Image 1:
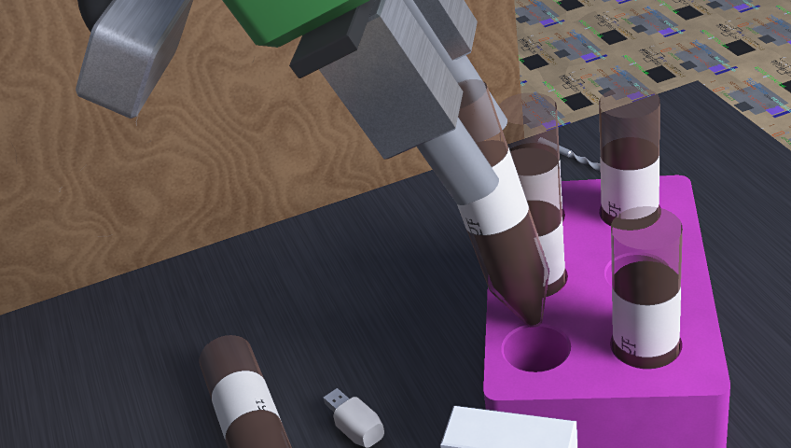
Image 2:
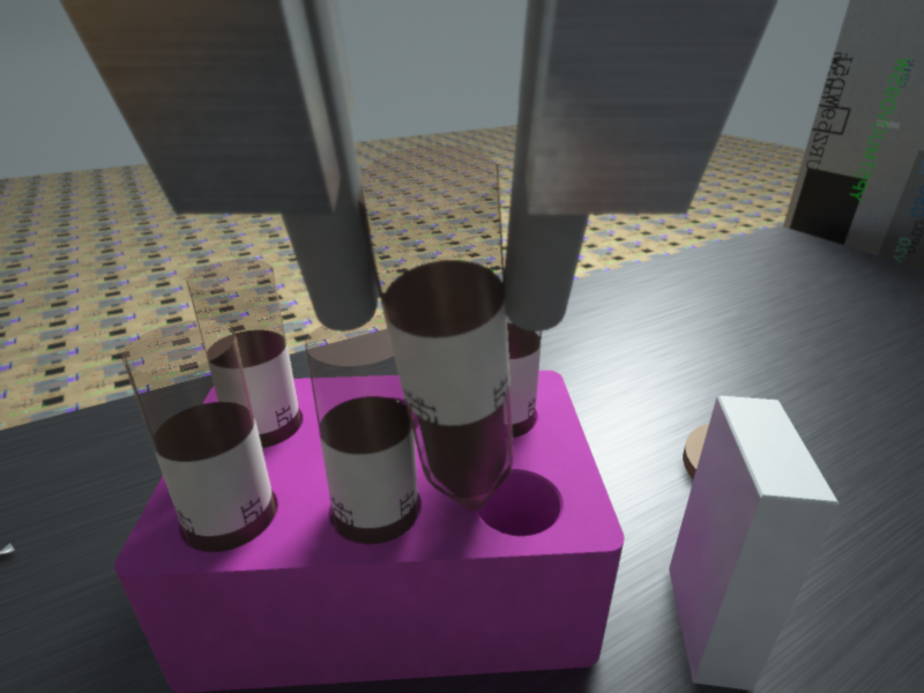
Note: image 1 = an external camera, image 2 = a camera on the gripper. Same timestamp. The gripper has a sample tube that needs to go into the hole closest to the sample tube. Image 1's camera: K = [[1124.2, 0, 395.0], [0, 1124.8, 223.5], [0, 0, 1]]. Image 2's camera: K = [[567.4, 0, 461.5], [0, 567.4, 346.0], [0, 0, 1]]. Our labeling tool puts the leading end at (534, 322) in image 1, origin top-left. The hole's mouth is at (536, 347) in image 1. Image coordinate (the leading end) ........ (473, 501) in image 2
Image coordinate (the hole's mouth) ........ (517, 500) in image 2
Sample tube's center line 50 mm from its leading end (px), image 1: (499, 223)
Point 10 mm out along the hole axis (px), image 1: (534, 329)
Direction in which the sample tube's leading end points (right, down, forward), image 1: [0.34, 0.82, 0.47]
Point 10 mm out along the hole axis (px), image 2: (519, 476)
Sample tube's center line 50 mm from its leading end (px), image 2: (457, 392)
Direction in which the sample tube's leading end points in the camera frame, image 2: [0.09, 0.72, 0.69]
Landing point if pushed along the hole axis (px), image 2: (473, 503)
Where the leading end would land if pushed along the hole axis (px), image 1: (534, 324)
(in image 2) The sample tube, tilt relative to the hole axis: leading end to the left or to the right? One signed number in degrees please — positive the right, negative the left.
4
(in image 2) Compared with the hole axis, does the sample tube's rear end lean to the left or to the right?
Left
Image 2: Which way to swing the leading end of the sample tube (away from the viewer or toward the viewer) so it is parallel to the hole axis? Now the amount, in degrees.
Toward, 14°
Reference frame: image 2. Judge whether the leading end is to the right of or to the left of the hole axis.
Left
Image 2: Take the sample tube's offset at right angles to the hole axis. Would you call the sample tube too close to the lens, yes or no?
Yes
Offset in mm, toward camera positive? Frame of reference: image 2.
2.4 mm
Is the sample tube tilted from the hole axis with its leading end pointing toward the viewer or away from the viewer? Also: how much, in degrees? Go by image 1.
Toward, 7°
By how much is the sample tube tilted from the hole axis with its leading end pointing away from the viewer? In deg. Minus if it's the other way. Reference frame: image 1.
-7
